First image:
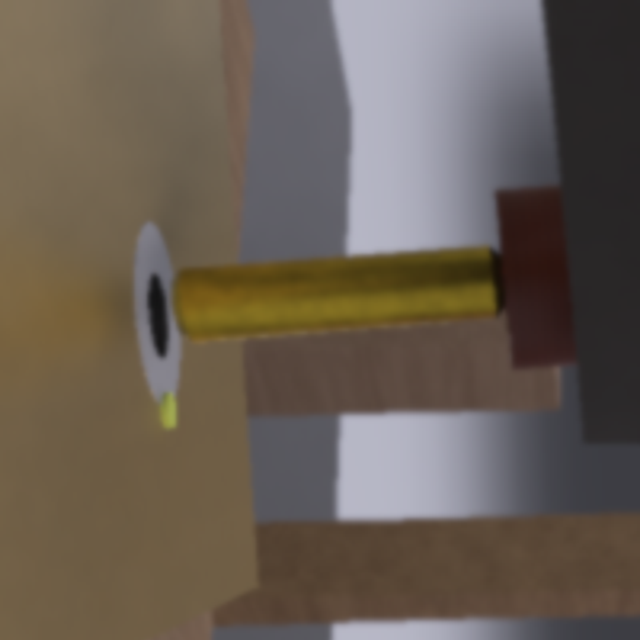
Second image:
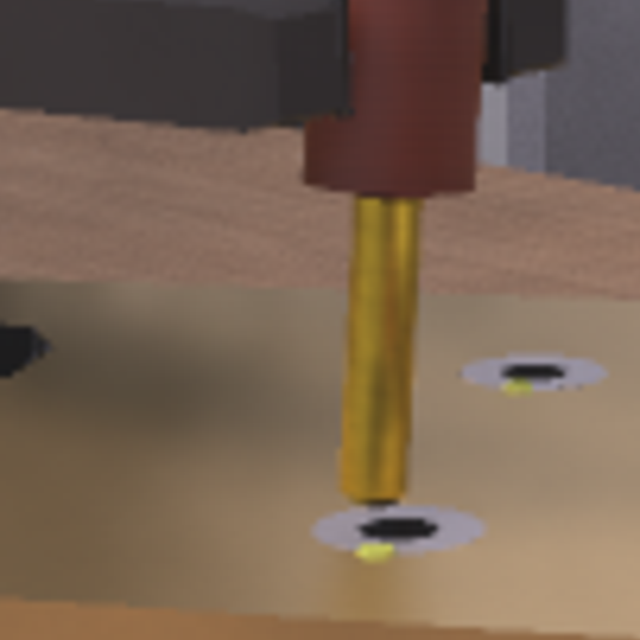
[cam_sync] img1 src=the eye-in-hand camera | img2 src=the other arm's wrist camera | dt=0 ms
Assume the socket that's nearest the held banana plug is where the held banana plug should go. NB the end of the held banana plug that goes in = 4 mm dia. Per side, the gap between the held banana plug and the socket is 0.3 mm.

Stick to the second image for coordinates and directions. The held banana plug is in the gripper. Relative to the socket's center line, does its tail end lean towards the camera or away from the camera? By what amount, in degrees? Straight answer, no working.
3° away
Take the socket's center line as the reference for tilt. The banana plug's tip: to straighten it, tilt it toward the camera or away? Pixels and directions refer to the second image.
Away, by 3°.
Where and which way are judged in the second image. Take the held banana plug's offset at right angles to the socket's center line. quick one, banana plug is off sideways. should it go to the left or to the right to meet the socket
to the right
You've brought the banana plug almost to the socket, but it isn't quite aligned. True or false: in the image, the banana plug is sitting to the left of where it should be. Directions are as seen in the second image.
True
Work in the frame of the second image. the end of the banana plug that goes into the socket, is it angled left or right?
left
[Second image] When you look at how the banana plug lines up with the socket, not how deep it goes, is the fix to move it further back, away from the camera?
No
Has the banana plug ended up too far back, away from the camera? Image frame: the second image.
Yes
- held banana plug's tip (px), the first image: (176, 306)
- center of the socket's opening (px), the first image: (157, 316)
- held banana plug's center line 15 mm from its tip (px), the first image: (449, 285)
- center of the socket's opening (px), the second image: (398, 529)
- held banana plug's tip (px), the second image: (372, 502)
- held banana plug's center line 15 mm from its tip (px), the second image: (386, 238)
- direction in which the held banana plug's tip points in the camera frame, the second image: [-0.04, 0.95, 0.32]
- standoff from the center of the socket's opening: 1 mm
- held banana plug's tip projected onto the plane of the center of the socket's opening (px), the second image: (372, 526)
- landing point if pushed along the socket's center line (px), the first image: (149, 306)
